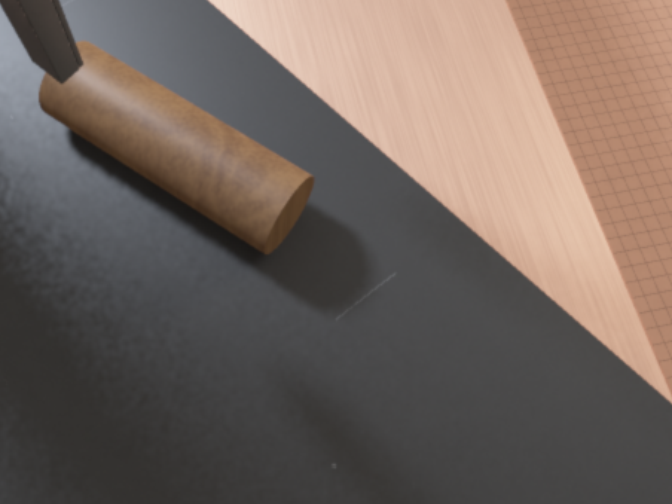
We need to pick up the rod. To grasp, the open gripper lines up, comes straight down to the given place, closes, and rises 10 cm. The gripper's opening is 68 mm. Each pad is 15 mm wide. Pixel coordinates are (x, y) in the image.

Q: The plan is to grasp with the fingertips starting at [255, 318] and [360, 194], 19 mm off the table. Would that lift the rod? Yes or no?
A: No
